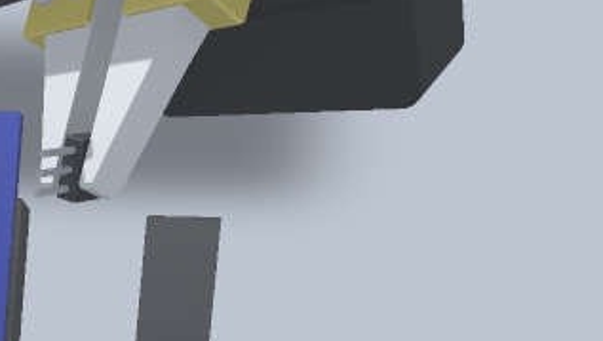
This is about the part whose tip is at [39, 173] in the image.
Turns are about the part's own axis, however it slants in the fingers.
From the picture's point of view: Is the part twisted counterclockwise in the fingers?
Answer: no
